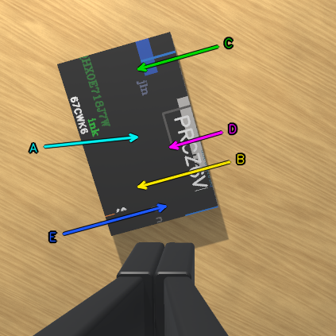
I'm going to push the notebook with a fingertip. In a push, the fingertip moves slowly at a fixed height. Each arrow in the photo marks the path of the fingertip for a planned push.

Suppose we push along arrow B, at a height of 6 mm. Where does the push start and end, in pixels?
From [229, 162] to [138, 186]

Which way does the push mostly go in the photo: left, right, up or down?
left

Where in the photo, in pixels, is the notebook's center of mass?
[140, 137]

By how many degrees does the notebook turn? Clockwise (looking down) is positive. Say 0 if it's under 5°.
38
